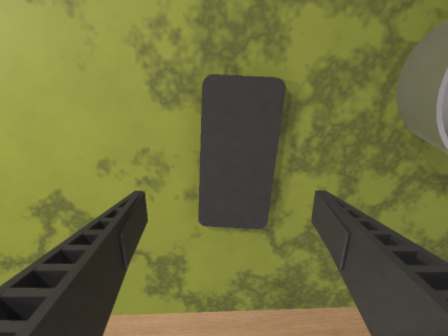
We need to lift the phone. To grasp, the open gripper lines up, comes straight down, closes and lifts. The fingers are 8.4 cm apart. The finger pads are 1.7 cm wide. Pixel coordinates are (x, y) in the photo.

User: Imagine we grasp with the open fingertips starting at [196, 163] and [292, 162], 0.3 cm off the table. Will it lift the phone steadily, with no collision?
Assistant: Yes.
